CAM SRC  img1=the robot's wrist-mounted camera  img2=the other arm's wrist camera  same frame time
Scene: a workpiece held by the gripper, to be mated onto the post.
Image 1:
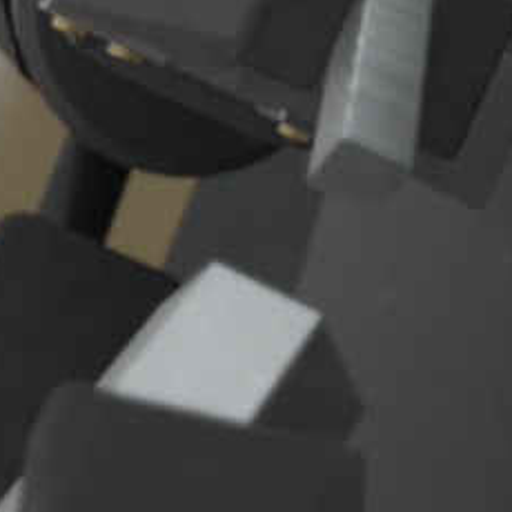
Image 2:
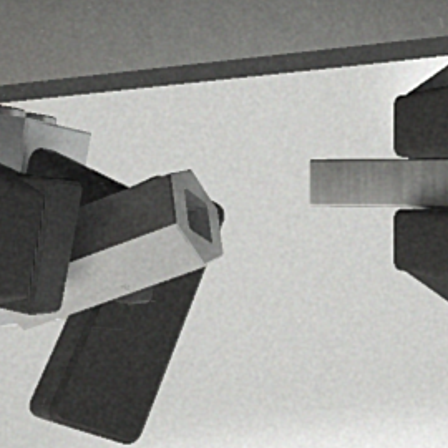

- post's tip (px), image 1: (359, 176)
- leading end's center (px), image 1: (262, 353)
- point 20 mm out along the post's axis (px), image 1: (325, 399)
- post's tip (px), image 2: (318, 182)
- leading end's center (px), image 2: (198, 215)
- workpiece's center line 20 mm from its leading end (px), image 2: (77, 260)
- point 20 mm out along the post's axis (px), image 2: (189, 182)
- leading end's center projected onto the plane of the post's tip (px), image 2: (316, 217)
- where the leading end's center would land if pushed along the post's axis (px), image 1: (301, 157)
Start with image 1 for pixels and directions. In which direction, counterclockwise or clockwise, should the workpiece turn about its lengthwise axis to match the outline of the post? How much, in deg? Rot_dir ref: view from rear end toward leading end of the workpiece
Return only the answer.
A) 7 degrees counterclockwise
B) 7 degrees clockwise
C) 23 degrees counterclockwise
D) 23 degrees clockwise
D
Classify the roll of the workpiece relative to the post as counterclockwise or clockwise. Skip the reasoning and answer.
counterclockwise
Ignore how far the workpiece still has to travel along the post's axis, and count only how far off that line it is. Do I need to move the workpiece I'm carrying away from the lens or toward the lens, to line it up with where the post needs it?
I need to move it away from the lens.
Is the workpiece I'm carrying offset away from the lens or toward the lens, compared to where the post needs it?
It's offset toward the lens.
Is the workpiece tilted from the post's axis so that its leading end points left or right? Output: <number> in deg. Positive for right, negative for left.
+21
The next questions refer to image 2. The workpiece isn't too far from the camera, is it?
No, it isn't.
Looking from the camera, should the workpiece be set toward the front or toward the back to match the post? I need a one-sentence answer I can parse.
It should be set toward the back.
